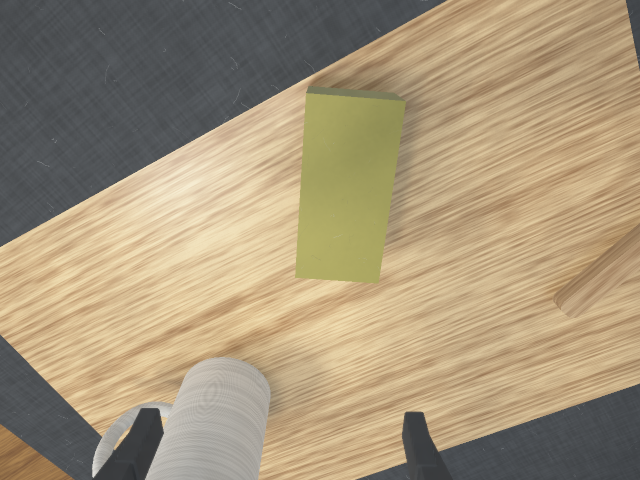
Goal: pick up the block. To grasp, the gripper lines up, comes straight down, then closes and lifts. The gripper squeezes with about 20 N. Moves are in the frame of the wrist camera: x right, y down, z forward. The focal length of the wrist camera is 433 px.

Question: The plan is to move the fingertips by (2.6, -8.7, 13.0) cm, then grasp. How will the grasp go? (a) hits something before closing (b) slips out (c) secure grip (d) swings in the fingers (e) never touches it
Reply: c

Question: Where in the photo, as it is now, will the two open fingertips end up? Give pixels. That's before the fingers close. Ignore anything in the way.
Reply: (290, 175) and (405, 177)

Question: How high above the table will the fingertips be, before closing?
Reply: 2.1 cm

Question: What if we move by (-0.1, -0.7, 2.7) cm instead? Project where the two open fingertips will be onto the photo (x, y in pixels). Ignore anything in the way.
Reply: (188, 367) and (384, 370)

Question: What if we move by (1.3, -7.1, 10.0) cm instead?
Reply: (259, 197) and (390, 199)

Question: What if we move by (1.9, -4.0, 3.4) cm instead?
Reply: (251, 267) and (439, 269)

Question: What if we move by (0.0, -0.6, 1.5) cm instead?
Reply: (180, 379) and (393, 382)

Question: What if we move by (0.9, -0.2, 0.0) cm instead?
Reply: (193, 414) and (433, 418)

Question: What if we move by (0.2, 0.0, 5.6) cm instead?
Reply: (218, 362) and (381, 364)

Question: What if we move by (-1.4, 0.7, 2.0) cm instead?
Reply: (140, 415) and (346, 418)
